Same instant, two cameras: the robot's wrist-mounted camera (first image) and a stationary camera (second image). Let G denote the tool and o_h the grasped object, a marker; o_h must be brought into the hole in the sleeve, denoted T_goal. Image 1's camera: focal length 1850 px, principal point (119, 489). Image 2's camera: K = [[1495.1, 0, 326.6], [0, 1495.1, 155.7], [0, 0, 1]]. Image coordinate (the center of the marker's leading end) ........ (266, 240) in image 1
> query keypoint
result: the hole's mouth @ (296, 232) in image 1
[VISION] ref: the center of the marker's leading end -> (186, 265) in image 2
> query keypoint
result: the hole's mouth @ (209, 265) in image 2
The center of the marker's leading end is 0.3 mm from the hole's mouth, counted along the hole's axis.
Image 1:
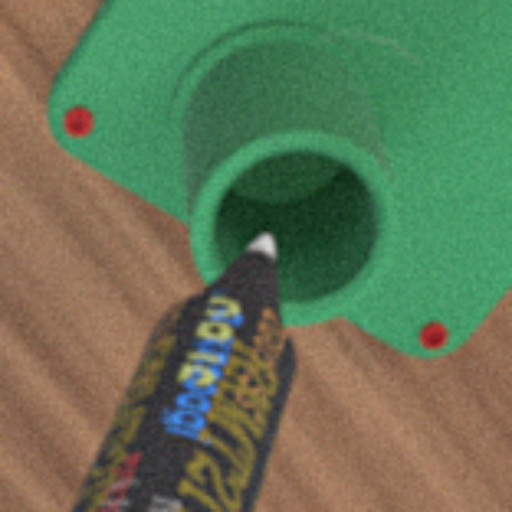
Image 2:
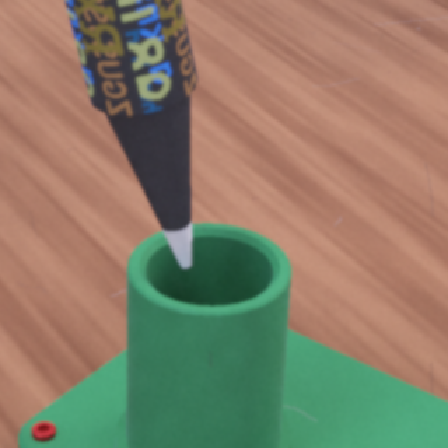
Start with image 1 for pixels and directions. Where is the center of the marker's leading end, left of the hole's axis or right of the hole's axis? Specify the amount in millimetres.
Left, 4.0 mm
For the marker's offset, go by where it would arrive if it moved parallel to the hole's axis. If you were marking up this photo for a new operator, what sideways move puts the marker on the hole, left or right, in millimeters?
Right, 4.0 mm
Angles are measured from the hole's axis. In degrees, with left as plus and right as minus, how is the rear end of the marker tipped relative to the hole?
+12°
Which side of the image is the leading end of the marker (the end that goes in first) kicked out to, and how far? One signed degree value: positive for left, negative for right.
-12°
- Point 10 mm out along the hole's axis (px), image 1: (303, 265)
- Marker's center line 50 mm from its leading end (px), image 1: (194, 432)
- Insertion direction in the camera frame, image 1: [0.00, -0.53, 0.85]
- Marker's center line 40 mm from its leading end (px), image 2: (134, 48)
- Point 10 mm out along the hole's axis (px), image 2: (211, 214)
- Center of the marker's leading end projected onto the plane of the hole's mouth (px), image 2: (186, 267)
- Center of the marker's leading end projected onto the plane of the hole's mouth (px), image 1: (266, 239)
